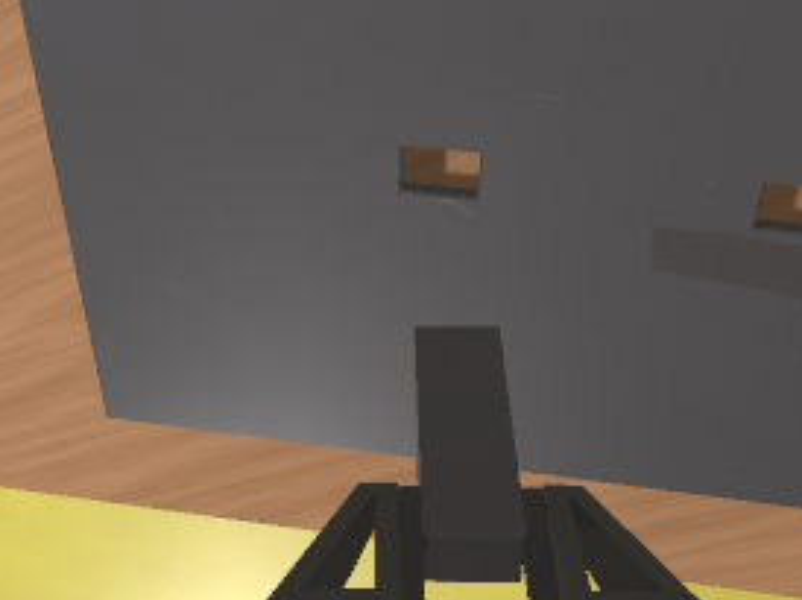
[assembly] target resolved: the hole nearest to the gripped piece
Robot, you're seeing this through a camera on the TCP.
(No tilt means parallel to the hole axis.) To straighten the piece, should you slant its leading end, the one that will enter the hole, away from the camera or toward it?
toward
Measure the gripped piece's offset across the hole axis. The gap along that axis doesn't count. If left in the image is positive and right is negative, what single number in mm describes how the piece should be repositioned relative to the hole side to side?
+6.5 mm
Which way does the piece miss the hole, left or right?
right
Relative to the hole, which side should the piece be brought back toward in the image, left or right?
Left
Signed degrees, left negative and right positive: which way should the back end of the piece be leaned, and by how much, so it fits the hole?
-9°
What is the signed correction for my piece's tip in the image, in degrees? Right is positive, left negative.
9°
